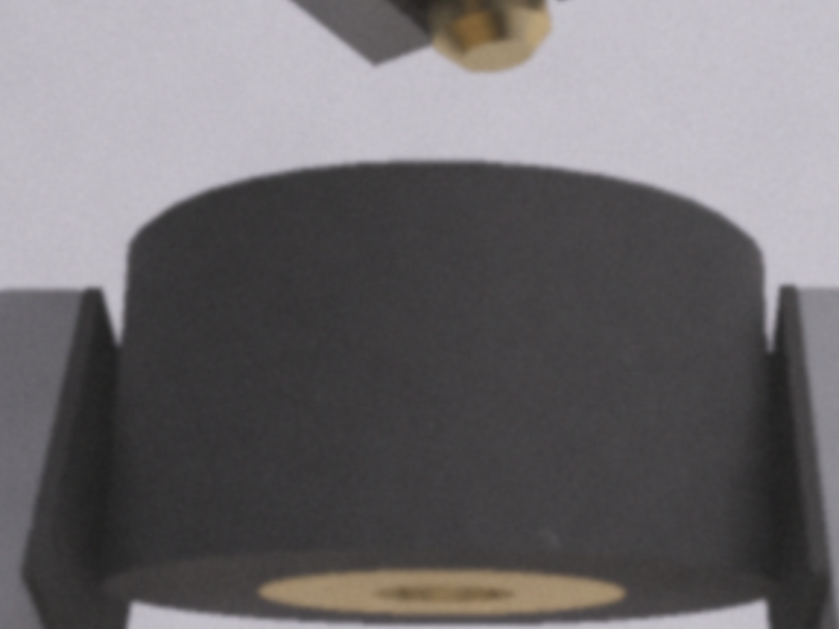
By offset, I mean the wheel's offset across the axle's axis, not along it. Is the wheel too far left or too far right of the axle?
left
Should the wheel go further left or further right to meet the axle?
right
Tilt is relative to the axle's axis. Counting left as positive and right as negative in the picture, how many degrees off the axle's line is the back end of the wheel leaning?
10.1°
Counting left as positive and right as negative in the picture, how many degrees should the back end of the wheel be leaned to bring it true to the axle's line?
-10.1°
